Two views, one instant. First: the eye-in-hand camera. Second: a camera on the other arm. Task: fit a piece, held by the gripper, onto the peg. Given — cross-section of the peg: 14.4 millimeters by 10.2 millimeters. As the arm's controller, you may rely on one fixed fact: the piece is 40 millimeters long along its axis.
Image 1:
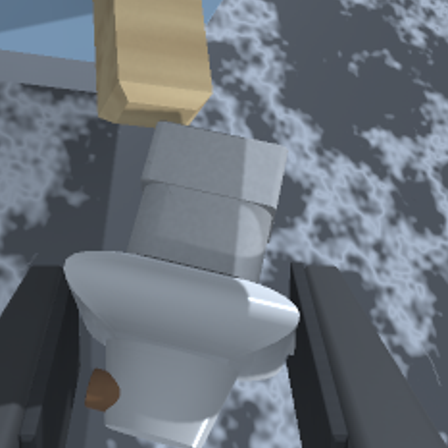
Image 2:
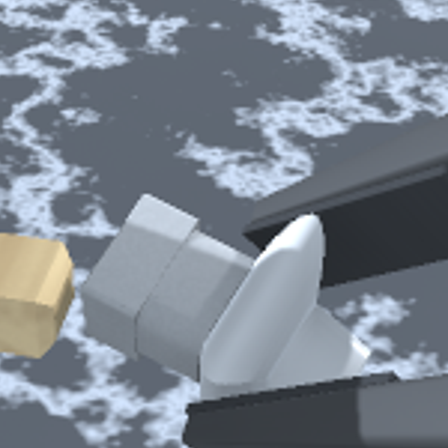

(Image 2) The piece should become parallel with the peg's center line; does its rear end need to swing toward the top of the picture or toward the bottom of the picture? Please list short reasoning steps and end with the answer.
Leading end at (115, 265)
30 mm back along its center line: (292, 355)
If it were straight, that would be at (314, 294)
The difference has a component of 63.4 px toward the bottom of the picture
At about 6.97 px/mm, that's 63.4 / 6.97 = 9.1 mm
Its rear end leans asin(9.1 / 30) = 18° that way, so its leading end points toward the top of the picture
Answer: Up
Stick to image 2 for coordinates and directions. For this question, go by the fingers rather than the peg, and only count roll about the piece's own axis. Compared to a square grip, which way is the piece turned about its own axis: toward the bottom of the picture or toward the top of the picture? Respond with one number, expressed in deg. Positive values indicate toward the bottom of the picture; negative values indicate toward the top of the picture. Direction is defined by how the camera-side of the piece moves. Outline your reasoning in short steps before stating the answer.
Across its leading end, its midline runs from (82, 314) to (147, 218)
Square in the fingers, that would run from (82, 313) to (147, 218)
So it's rolled about 1° toward the bottom of the picture
Answer: +1
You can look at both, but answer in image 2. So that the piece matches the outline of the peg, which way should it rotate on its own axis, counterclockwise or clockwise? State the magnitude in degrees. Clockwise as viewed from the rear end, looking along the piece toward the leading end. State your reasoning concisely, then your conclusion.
Across its leading end, its midline runs from (82, 314) to (147, 218)
Matched to the peg, that would run from (82, 298) to (145, 234)
So it's rolled about 22° counterclockwise
Answer: Clockwise, 22 degrees
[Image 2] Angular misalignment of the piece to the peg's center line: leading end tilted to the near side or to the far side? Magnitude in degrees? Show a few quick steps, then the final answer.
If it were straight, the piece would be seen about 79° from end-on
It's seen about 72° from end-on
Its rear end leans 79 - 72 = 7° to the near side, so its leading end points to the far side
Answer: Far side, 7 degrees
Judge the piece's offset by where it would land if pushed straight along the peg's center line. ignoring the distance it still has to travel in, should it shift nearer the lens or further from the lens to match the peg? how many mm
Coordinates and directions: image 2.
nearer the lens, 7.4 mm
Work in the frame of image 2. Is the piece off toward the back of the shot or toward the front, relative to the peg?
Toward the back
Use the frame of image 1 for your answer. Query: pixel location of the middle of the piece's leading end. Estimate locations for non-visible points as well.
(221, 154)
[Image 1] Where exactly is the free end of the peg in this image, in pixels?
(155, 116)
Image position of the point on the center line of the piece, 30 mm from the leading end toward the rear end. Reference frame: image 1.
(171, 359)
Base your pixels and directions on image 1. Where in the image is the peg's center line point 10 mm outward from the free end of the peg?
(160, 178)
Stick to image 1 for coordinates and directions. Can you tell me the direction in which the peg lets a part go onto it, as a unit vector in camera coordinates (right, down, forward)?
[-0.09, -0.84, 0.54]
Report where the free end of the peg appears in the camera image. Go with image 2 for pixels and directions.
(64, 301)
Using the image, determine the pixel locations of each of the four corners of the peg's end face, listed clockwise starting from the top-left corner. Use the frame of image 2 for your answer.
(72, 262), (74, 296), (55, 341), (53, 306)
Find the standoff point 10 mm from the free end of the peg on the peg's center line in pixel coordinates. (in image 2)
(131, 311)
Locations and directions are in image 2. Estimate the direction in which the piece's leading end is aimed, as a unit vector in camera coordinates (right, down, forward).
[-0.86, -0.47, 0.18]
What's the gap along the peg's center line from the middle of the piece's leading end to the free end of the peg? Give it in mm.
5.2 mm
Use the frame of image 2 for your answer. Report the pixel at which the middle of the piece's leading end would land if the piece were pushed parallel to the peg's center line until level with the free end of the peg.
(81, 260)
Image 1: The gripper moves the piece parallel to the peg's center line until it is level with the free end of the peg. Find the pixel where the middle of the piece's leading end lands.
(217, 123)
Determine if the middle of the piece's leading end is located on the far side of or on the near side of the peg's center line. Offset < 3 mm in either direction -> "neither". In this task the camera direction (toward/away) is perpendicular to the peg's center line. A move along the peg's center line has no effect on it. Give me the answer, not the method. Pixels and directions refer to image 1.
Far side
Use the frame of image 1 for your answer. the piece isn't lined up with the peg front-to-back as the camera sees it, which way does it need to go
forward, toward the camera
